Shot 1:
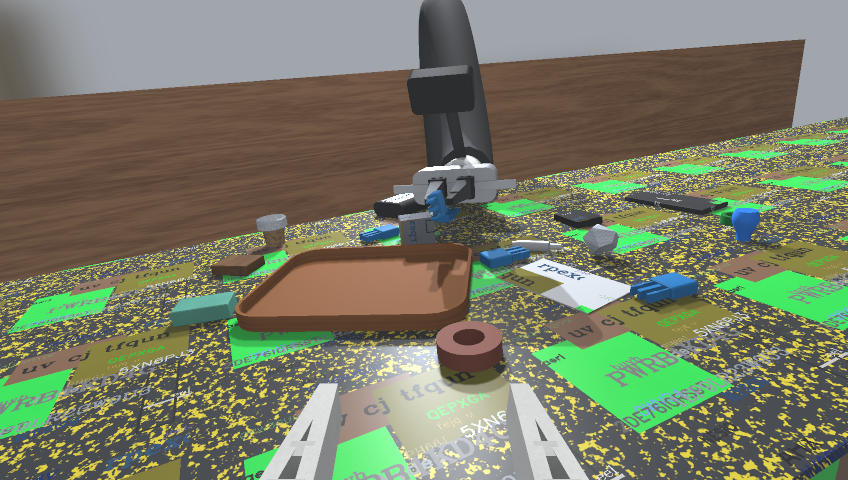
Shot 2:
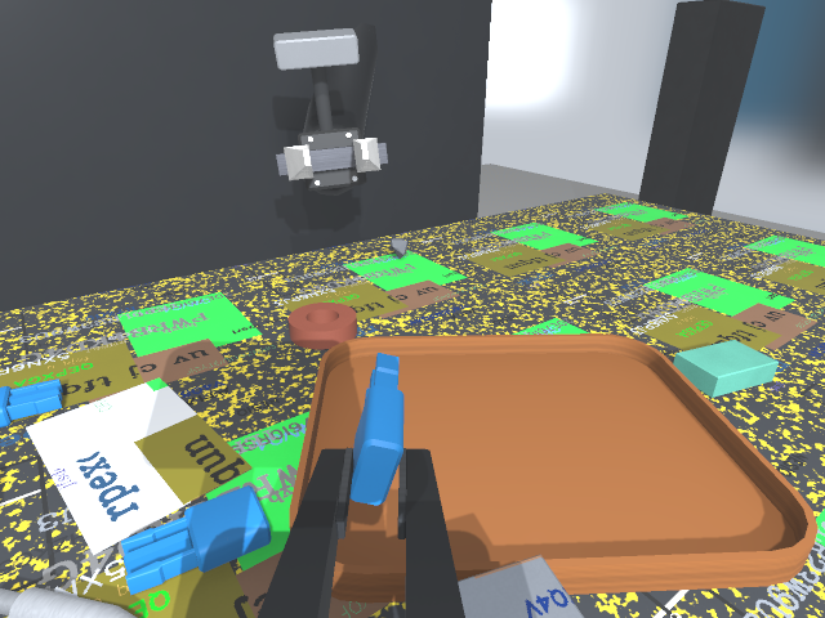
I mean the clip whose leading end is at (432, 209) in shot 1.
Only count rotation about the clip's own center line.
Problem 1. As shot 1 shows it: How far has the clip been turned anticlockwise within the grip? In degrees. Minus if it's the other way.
15
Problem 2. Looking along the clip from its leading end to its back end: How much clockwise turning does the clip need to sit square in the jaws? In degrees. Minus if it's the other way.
15
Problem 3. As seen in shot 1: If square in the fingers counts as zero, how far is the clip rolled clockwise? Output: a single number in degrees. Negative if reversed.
-15
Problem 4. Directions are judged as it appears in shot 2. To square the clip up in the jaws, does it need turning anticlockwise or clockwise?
anticlockwise
